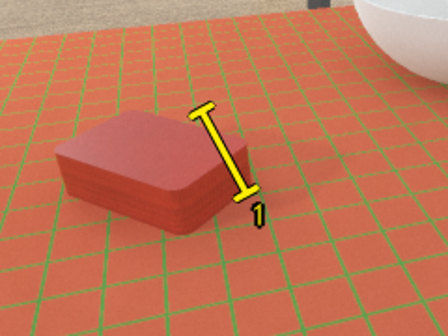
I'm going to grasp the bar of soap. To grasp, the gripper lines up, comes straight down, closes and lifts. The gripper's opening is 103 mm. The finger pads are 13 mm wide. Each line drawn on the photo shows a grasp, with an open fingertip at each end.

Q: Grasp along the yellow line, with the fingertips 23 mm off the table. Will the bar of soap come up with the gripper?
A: No.
